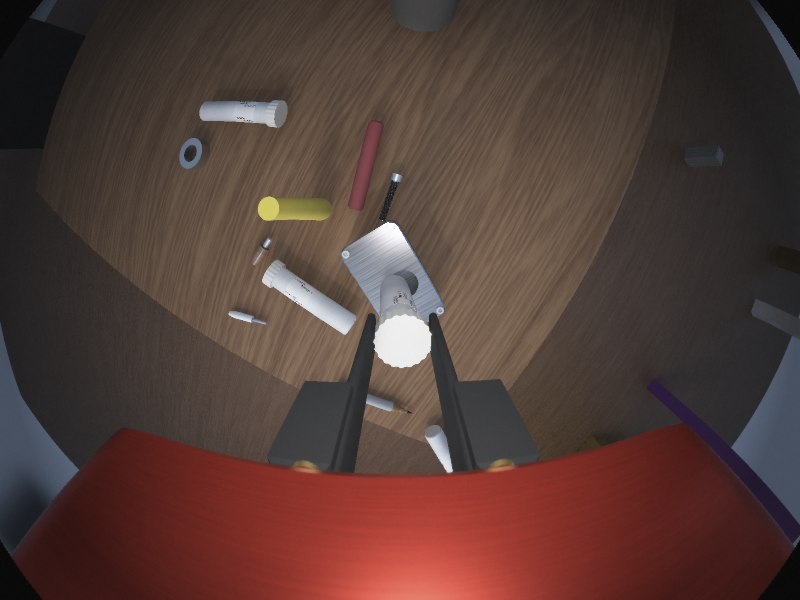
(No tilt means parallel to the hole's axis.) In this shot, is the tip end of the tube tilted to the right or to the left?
It's tilted to the left.
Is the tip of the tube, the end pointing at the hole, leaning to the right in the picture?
No
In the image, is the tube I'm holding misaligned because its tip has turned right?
No
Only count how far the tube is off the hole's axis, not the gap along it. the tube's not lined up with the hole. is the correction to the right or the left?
to the right
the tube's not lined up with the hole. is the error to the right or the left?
to the left
